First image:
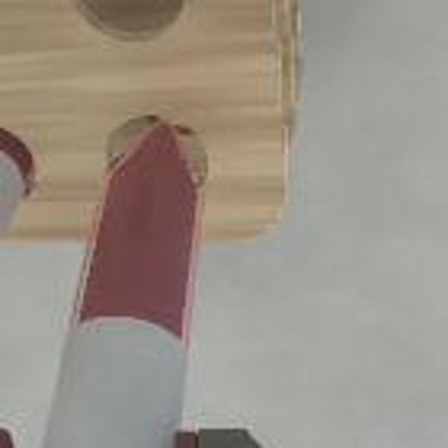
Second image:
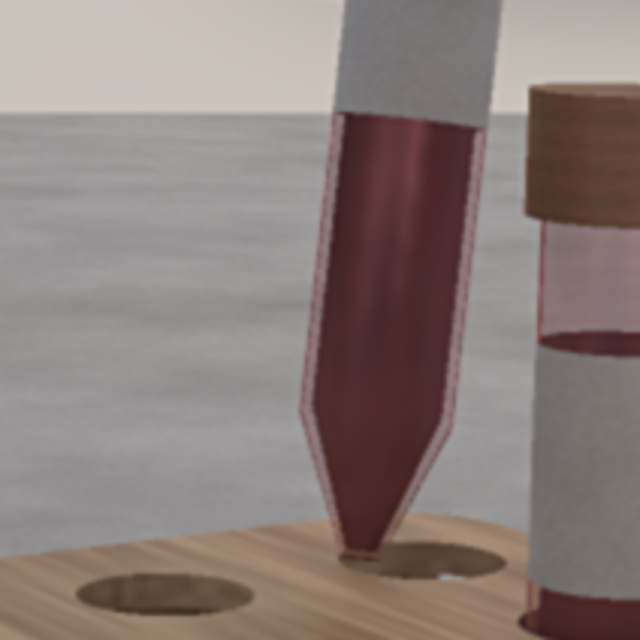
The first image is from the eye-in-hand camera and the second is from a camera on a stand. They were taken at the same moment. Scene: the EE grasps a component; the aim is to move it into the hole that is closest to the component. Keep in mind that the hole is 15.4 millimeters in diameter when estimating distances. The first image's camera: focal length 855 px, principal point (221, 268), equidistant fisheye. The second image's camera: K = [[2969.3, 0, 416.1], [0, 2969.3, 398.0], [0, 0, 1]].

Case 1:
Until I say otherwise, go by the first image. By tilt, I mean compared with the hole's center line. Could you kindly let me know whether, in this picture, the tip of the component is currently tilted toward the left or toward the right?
The tip is tilted toward the left.
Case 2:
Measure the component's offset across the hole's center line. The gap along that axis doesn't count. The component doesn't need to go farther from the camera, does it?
Yes, it does.
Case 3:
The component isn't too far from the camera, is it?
No, it isn't.
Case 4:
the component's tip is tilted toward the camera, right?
yes
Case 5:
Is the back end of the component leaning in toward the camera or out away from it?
away
